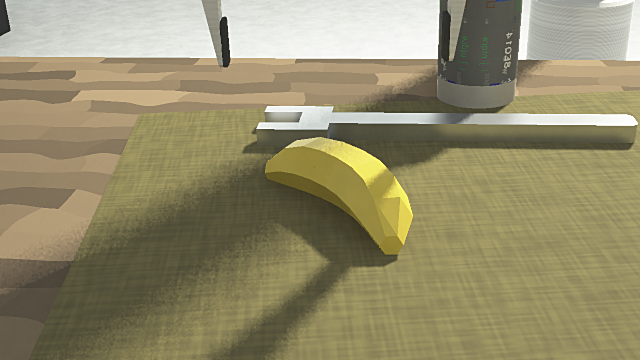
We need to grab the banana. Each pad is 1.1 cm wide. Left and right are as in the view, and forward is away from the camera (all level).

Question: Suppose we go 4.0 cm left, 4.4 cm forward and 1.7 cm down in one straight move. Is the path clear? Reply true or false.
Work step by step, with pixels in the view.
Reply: Path of the gripper's tip: [335, 61] to [261, 70]
Height above the table: 6.5 cm to 4.9 cm
Nothing is in the way.
Answer: true
